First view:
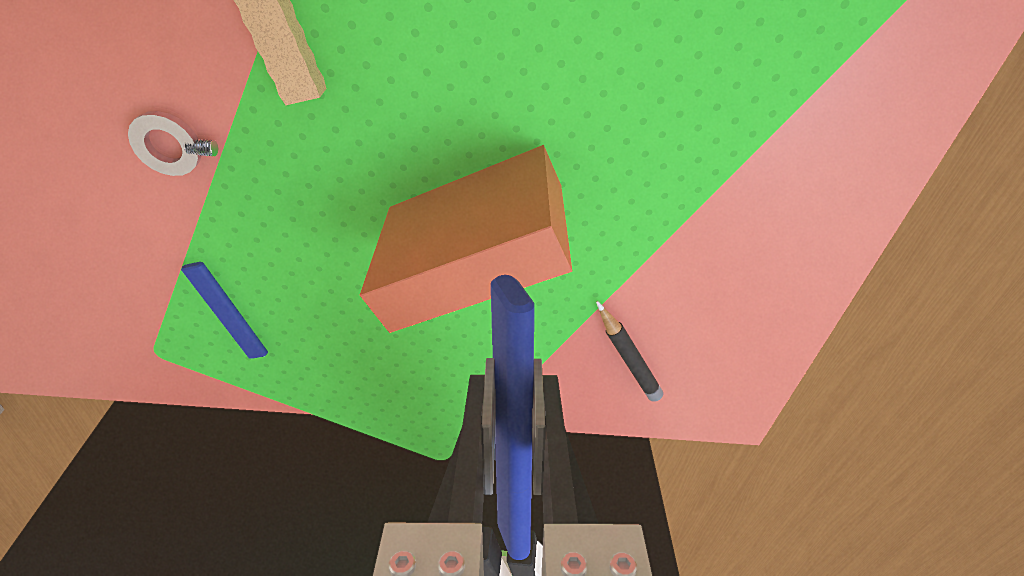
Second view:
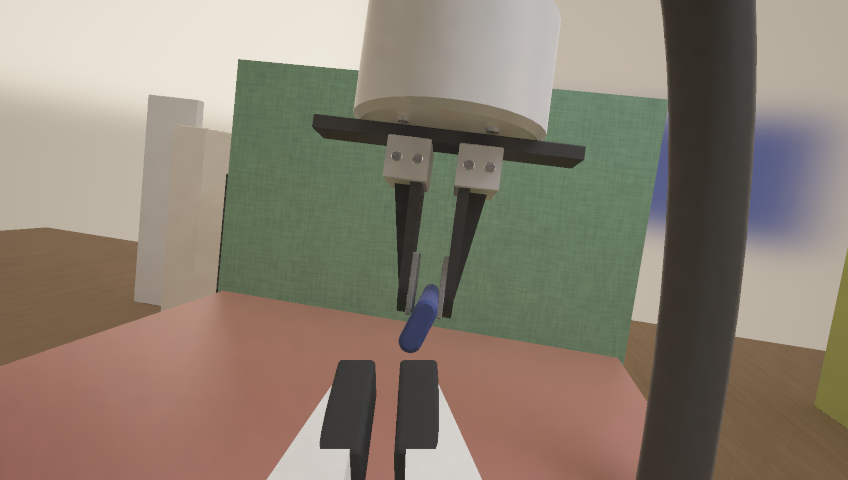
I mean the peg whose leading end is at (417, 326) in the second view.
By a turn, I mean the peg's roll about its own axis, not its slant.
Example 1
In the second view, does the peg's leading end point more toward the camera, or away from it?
Toward
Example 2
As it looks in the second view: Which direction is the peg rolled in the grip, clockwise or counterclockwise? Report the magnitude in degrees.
20° clockwise
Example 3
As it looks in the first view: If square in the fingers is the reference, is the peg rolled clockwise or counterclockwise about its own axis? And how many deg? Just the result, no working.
20° counterclockwise
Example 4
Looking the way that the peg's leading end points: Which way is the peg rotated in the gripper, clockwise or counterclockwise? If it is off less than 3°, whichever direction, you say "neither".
Counterclockwise
